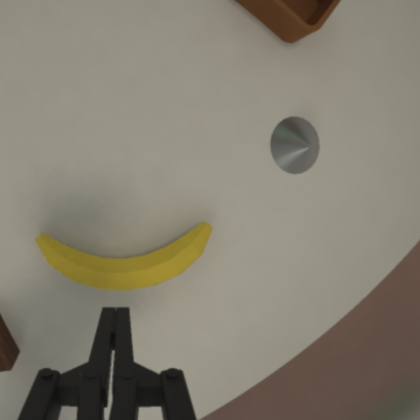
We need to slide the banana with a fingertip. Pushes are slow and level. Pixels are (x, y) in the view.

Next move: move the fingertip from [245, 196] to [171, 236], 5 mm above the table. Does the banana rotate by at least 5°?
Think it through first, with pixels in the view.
In the view, it goes mostly left.
The center of mass is at [125, 265].
The push's line passes through the center of mass.
Pushing left, through the center of mass, slides it with almost no turn.
Answer: No
